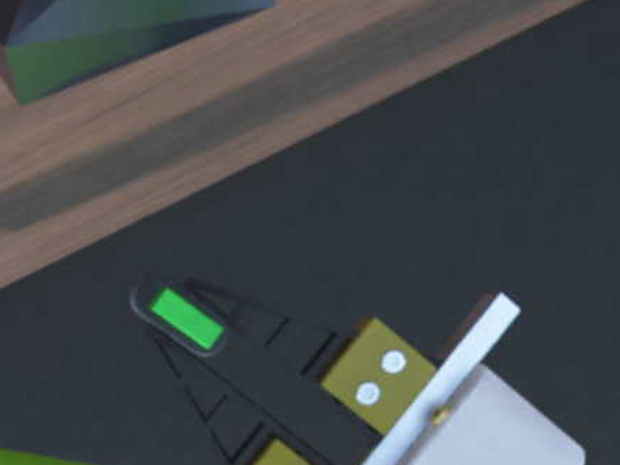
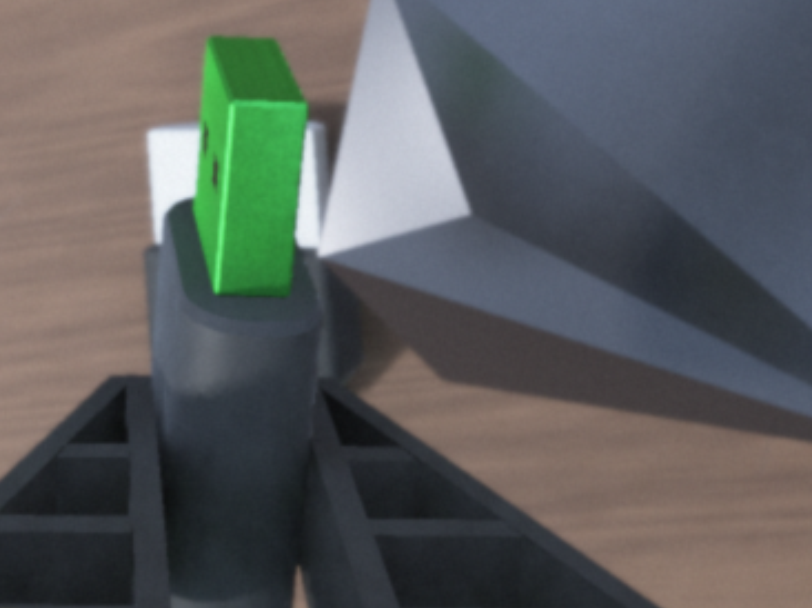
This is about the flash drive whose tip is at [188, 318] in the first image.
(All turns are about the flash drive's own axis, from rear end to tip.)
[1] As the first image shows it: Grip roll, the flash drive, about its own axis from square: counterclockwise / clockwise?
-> counterclockwise
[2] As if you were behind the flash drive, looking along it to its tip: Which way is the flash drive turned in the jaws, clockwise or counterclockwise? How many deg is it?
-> 3 deg clockwise
